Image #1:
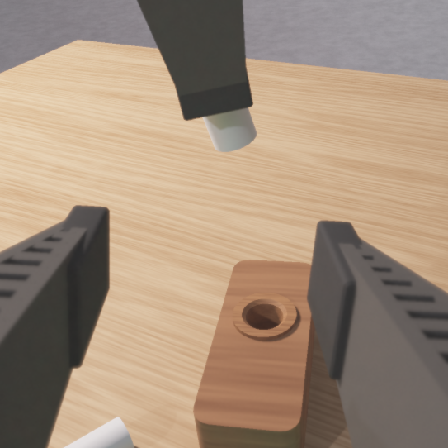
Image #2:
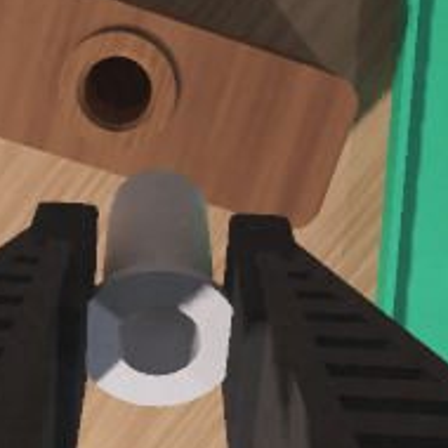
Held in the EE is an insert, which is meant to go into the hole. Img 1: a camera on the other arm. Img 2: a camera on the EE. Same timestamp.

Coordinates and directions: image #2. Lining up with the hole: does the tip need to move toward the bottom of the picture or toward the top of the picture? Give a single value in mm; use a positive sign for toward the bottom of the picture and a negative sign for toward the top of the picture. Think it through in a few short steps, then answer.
Tip at [158, 213], hole at [117, 91]
Gap along the axis ≈ 85.2 mm
Pushed straight in, it lands at [159, 122]
Its miss has a component of 31.3 px toward the bottom of the picture
Scale that way ≈ 4.36 px/mm
Offset = 31.3 / 4.36 = 7.2 mm
Answer: -7.2

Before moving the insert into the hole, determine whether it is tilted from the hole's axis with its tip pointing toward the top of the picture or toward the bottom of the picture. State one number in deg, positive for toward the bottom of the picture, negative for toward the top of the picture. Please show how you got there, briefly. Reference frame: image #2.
Tip at [158, 213]
30 mm back along its center line: [158, 334]
If it were straight, that would be at [157, 277]
The difference has a component of 59.4 px toward the bottom of the picture
At about 8.06 px/mm, that's 59.4 / 8.06 = 7.4 mm
Its tail end leans asin(7.4 / 30) = 14° that way, so its tip points toward the top of the picture
Answer: -14
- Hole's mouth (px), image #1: [264, 313]
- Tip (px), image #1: [235, 139]
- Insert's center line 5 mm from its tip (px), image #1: [230, 126]
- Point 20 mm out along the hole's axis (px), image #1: [261, 276]
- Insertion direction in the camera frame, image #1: [0.07, 0.83, 0.55]
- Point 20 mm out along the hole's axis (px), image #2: [113, 103]
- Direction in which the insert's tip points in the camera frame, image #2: [-0.05, -0.48, 0.88]
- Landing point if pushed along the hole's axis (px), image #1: [251, 332]

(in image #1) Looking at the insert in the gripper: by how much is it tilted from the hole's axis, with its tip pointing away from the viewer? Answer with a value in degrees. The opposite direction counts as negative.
+2

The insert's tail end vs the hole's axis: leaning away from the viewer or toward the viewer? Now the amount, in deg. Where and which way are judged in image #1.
2 degrees toward
